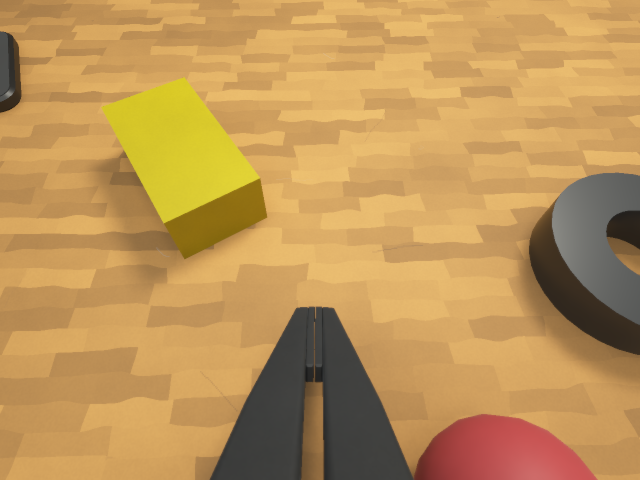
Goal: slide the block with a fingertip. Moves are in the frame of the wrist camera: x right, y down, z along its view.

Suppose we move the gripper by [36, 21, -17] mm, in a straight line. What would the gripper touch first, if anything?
The ball

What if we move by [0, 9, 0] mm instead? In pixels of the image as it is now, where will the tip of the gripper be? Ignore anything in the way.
[315, 339]

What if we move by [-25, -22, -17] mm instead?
[231, 251]
